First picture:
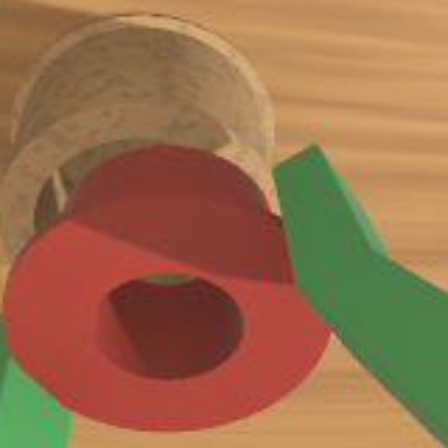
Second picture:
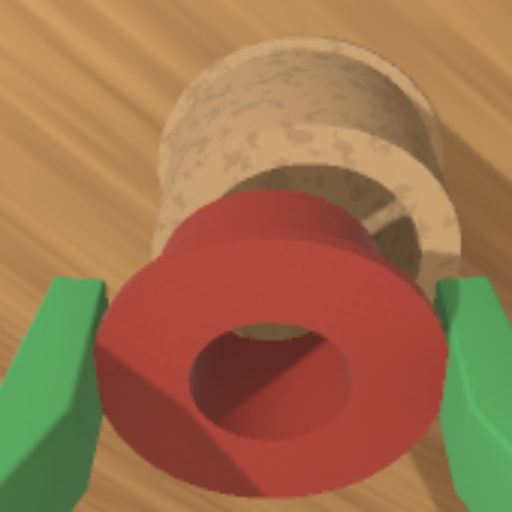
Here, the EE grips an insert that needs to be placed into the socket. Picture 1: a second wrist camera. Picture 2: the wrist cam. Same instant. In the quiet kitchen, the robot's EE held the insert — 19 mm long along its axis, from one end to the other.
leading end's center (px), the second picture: [271, 286]
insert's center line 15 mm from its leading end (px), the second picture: [271, 361]
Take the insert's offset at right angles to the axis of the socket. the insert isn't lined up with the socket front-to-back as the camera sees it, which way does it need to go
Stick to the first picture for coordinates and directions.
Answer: back, away from the camera
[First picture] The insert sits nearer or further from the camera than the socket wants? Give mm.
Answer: Nearer, 2.8 mm.
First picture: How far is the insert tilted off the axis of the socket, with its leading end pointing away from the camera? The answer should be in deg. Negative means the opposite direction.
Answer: 0
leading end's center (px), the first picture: [166, 235]
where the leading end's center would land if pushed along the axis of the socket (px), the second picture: [271, 263]
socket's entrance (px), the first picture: [139, 228]
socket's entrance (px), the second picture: [307, 263]
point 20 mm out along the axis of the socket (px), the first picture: [135, 321]
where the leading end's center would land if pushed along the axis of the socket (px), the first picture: [166, 213]
